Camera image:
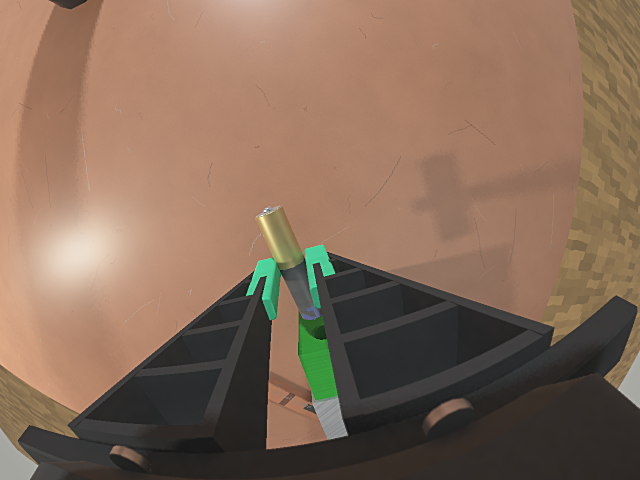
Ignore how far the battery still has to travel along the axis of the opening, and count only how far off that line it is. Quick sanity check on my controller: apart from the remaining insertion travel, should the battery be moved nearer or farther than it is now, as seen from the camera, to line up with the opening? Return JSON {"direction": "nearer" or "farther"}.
{"direction": "farther"}
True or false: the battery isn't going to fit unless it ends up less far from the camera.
False
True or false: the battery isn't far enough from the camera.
True
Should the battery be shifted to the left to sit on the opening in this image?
No
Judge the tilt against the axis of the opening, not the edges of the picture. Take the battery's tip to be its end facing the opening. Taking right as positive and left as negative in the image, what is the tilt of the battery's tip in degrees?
8°
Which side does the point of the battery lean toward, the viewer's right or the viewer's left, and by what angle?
The viewer's right, 8°
